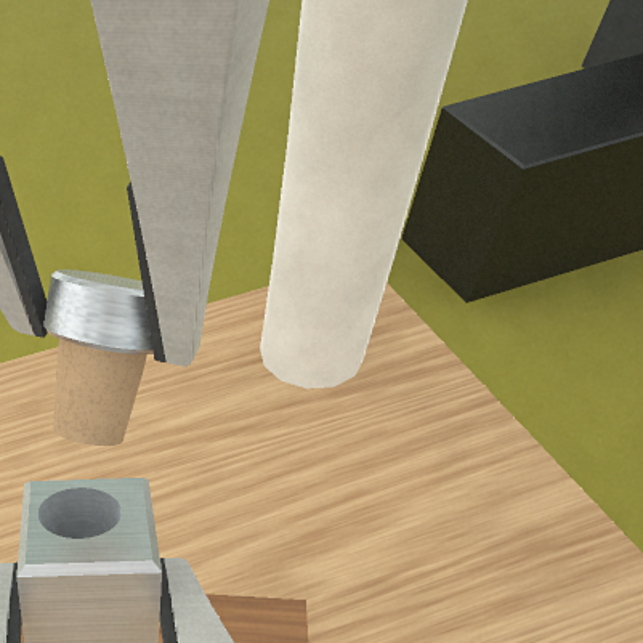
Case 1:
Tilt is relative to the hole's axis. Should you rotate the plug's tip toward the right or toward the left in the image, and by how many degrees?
Toward the right, 11°
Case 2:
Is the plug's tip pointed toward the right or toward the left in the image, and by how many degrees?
Toward the left, 11°
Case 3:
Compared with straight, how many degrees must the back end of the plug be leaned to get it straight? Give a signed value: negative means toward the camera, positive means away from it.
-15°
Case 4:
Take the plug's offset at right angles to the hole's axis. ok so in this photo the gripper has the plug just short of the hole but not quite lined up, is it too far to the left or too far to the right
too far to the right
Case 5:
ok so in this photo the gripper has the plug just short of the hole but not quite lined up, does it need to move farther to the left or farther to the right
farther to the left
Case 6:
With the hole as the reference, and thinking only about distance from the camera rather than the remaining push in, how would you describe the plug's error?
Further from the camera than the target
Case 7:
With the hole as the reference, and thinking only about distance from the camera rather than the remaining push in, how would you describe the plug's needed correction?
Closer to the camera
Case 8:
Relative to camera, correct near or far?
Near
